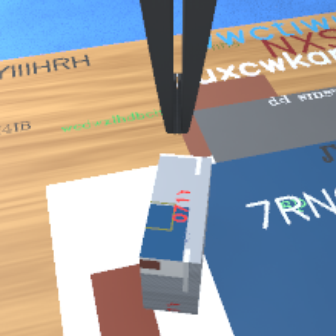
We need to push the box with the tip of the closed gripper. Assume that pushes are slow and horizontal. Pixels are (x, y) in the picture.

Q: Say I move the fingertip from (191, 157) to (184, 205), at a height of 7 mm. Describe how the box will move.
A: It slides along with almost no turn.
